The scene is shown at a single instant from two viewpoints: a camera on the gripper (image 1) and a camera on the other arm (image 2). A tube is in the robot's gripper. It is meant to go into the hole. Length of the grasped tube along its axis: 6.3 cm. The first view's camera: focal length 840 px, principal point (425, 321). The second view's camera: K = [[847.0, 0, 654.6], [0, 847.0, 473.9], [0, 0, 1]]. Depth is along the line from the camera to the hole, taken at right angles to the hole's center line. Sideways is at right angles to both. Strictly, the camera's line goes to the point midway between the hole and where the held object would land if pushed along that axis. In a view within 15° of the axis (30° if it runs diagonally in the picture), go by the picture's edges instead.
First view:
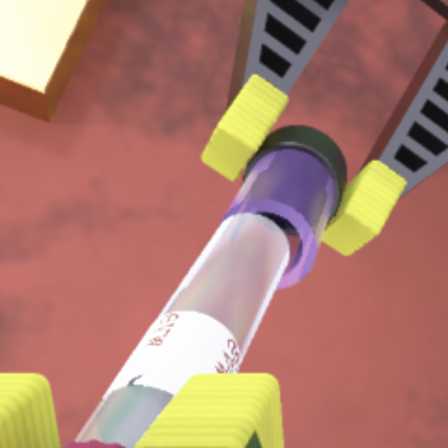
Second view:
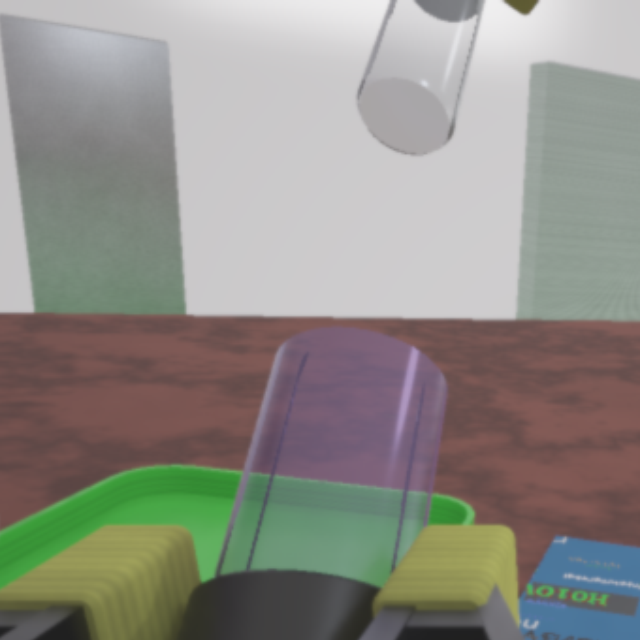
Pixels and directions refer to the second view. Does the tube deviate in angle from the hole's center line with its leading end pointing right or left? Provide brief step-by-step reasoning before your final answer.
Leading end at (405, 118)
20 mm back along its center line: (432, 24)
If it were straight, that would be at (427, 19)
The difference has a component of 6.1 px right
At about 8.14 px/mm, that's 6.1 / 8.14 = 0.7 mm
Its back end leans asin(0.7 / 20) = 2° that way, so its leading end points left
Final answer: left
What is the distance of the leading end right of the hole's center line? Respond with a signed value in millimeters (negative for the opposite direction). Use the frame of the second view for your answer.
-1.8
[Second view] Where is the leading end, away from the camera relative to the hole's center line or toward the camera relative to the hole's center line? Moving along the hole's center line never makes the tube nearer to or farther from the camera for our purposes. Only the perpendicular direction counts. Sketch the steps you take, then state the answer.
The second view: leading end at (405, 118), hole at (363, 380)
The first view: leading end at (254, 245), hole at (266, 245)
Let g be the gap along the axis, d the offset away from the second view's camera, and s the offset to the right in the second view
s ≈ -1.8 mm
In the second view it looks 31.9 mm out along the axis: 0.83 g - 0.56 d - 0.01 s = 31.9
In the first view it looks 0.8 mm out along the axis: 0.47 g + 0.86 d + 0.22 s = 0.8
Solving: g = 28.7 mm, d = -14.3 mm
Final answer: toward
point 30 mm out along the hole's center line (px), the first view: (231, 323)
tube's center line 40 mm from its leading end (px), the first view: (168, 395)
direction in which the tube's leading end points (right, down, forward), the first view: [0.07, -0.51, 0.86]
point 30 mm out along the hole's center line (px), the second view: (402, 201)
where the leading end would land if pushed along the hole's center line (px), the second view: (363, 300)
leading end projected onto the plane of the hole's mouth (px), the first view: (286, 179)
